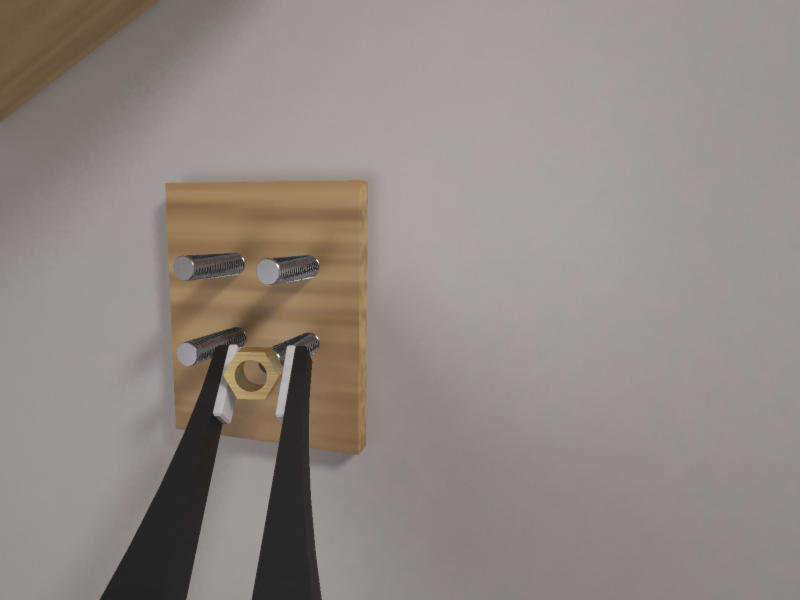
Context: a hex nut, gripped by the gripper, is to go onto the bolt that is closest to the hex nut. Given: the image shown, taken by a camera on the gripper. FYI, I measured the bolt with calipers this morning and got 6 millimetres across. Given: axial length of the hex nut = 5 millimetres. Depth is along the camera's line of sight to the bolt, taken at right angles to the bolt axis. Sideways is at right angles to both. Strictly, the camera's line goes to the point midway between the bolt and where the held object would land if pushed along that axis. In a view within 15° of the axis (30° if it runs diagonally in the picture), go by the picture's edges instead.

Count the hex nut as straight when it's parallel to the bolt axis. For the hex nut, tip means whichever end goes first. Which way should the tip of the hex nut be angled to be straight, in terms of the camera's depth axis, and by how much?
Toward the camera, 13.2°
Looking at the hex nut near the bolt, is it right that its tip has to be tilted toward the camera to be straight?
Yes
